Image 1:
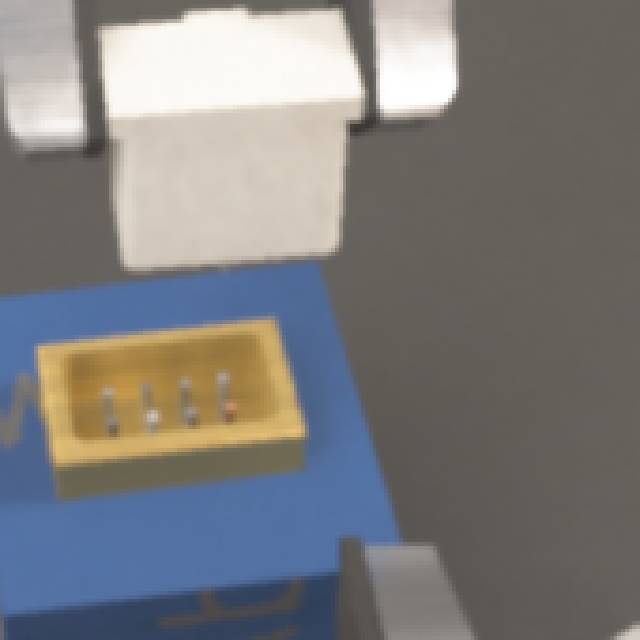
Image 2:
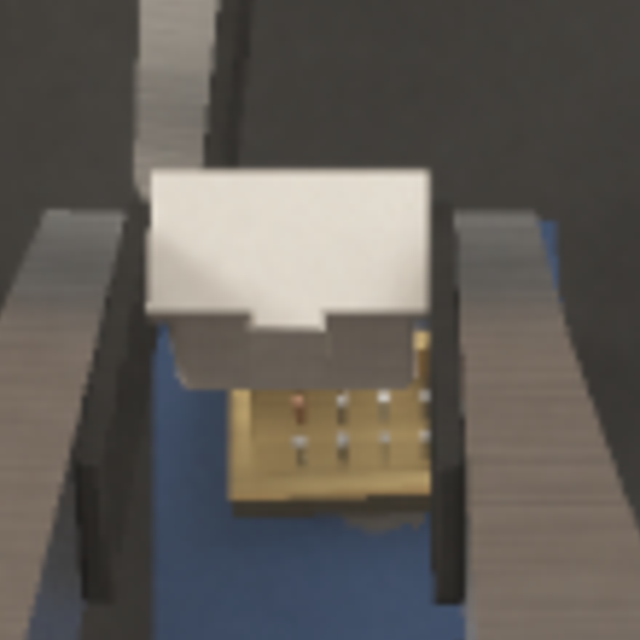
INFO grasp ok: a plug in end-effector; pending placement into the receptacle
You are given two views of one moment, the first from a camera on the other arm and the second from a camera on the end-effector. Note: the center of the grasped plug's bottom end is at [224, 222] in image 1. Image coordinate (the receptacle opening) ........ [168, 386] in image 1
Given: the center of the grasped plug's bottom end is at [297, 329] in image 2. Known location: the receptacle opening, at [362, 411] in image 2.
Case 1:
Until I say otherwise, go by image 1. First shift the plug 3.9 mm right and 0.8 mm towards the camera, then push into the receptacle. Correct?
Not yet. That move goes the wrong way. Roll the plug 2° counterclockwise, as seen from its upper end. Shift the plug 3.9 mm left and 0.8 mm towards the camera. Then push it straight in.
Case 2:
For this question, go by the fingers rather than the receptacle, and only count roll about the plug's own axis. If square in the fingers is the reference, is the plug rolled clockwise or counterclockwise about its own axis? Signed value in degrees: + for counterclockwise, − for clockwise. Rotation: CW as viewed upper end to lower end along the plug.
0
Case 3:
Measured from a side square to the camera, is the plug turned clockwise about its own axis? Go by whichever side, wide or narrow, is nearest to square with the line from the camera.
No
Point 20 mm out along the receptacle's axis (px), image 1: [168, 191]
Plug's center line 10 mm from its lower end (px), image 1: [226, 114]
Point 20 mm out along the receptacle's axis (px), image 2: [358, 305]
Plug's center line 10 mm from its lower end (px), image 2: [291, 270]
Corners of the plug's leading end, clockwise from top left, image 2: [183, 268], [414, 268], [414, 391], [178, 391]
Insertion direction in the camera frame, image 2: [0.00, 0.47, 0.88]
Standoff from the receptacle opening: 16.4 mm
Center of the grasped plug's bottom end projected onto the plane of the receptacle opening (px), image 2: [306, 413]
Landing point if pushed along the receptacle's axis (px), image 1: [220, 379]
